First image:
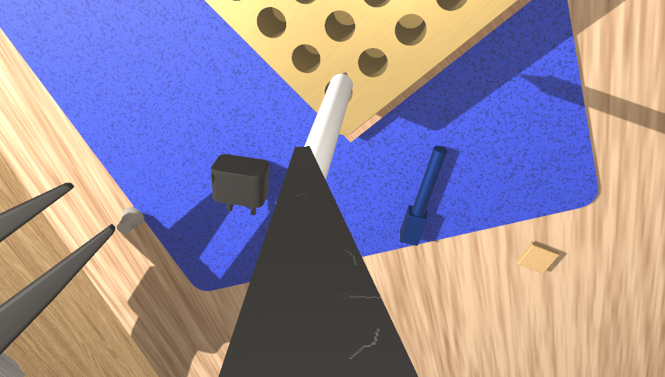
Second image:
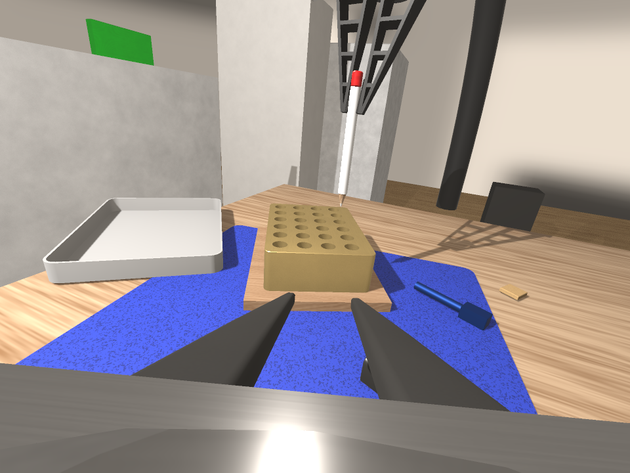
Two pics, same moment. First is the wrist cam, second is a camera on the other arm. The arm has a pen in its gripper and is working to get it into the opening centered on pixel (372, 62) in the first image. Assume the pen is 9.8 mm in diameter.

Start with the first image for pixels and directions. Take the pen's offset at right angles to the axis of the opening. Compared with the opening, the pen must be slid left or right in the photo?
Right
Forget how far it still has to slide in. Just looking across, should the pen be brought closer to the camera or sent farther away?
farther away
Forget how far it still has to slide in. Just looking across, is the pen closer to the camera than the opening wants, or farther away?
closer
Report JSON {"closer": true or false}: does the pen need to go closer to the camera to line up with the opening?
{"closer": false}
